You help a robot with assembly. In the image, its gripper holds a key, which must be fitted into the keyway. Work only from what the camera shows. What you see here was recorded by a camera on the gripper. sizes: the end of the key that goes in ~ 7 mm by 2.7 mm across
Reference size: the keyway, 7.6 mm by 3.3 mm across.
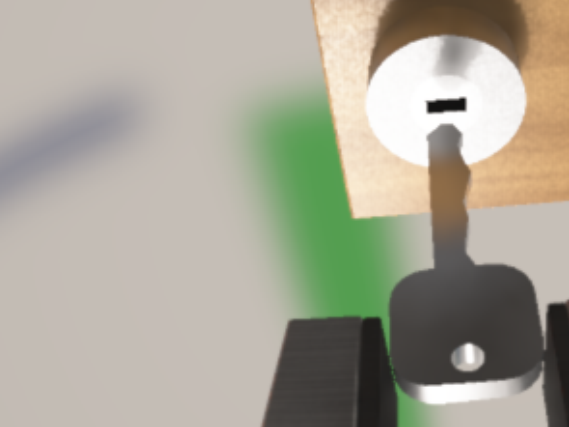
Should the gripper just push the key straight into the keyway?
Yes. It's lined up and straight, so push it straight in.
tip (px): [446, 128]
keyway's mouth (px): [446, 105]
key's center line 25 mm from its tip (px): [456, 230]
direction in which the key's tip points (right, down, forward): [-0.06, -0.65, 0.75]
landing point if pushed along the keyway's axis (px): [444, 105]
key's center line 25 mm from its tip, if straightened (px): [454, 231]
